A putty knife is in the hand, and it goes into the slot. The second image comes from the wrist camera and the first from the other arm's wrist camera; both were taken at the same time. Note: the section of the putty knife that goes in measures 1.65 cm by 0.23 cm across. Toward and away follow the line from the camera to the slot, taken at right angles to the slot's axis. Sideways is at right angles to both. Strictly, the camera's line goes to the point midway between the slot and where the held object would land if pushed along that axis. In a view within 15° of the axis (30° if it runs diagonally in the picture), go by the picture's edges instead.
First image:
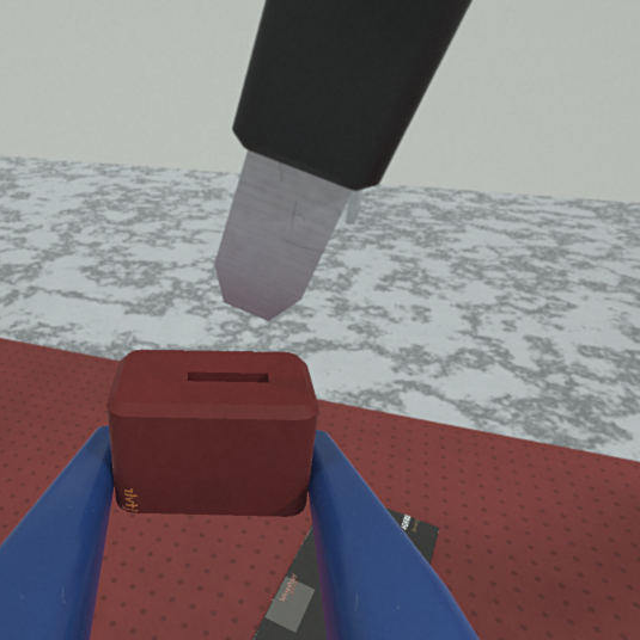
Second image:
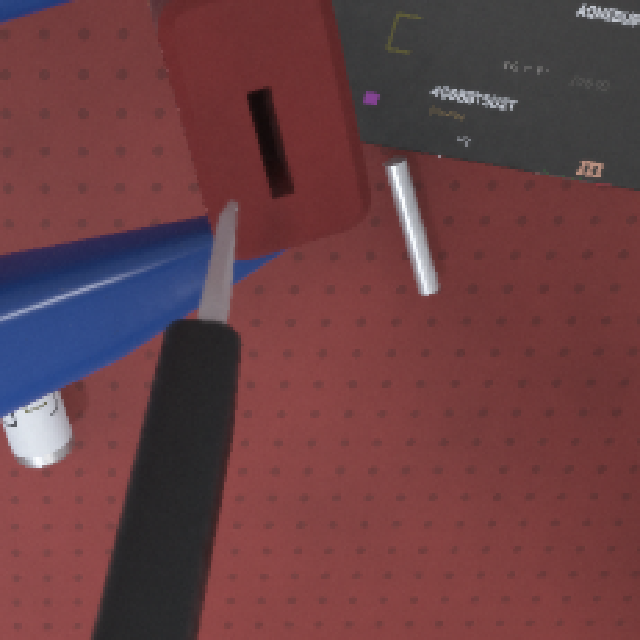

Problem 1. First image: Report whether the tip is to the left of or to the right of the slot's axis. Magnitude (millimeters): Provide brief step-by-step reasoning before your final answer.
Tip at [247, 310], slot at [228, 377]
Gap along the axis ≈ 21.0 mm
Pushed straight in, it lands at [242, 402]
Its miss has a component of 15.2 px right
Scale that way ≈ 4.69 px/mm
Offset = 15.2 / 4.69 = 3.2 mm
=> Right, 3.2 mm

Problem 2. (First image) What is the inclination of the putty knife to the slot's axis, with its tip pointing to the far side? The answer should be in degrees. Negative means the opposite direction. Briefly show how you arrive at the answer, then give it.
If it were straight, the putty knife would be seen about 65° from end-on
It's seen about 49° from end-on
Its back end leans 65 - 49 = 16° to the near side, so its tip points to the far side
=> +16

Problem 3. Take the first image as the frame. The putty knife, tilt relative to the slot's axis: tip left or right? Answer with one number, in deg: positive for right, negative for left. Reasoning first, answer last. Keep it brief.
Tip at [247, 310]
30 mm back along its center line: [301, 166]
If it were straight, that would be at [255, 141]
The difference has a component of 44.4 px right
At about 6.54 px/mm, that's 44.4 / 6.54 = 6.8 mm
Its back end leans asin(6.8 / 30) = 13° that way, so its tip points left
=> -13

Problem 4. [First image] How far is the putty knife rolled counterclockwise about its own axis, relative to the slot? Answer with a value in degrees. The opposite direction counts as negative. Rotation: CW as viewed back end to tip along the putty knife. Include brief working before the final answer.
Across its tip, its midline runs from [224, 300] to [269, 319]
Matched to the slot, that would run from [223, 305] to [270, 314]
So it's rolled about 17° clockwise
=> -17

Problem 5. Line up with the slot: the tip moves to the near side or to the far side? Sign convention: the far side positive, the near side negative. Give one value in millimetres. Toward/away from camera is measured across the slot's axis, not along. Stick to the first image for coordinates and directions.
+9.4
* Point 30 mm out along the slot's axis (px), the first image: [232, 247]
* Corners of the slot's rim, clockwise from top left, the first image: [188, 371], [268, 373], [269, 382], [187, 381]
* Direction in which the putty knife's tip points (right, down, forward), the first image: [-0.21, 0.67, 0.72]
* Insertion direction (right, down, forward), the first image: [0.00, 0.87, 0.49]
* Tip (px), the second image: [232, 227]
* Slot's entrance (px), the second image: [270, 144]
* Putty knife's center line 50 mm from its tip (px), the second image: [179, 483]
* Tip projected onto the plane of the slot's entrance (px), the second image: [216, 178]

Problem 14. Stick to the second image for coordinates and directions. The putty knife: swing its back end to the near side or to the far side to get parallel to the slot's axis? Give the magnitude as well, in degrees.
Near side, 11 deg
